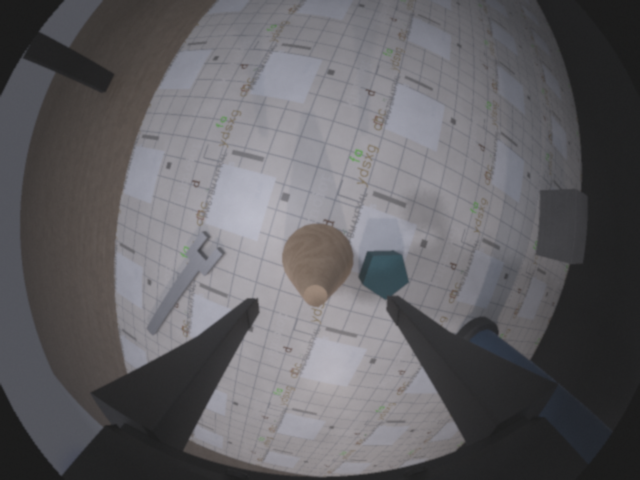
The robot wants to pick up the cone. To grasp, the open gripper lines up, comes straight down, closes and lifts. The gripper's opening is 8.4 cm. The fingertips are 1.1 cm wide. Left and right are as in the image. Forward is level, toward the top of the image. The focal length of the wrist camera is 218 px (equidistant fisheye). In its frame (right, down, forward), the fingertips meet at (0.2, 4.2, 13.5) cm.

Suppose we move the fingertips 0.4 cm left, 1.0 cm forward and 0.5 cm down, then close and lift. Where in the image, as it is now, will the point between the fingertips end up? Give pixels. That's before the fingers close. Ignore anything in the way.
(317, 289)

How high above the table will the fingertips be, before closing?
10.0 cm

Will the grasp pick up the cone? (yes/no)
yes

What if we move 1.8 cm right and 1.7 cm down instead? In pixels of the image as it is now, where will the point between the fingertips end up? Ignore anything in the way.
(348, 296)

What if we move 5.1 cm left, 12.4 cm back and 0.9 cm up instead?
(264, 424)

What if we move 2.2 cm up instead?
(322, 321)

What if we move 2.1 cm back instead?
(322, 333)

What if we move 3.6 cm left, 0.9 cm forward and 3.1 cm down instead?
(275, 278)

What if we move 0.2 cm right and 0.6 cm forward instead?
(326, 298)

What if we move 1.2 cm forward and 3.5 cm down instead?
(322, 273)

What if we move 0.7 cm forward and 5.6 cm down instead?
(322, 271)
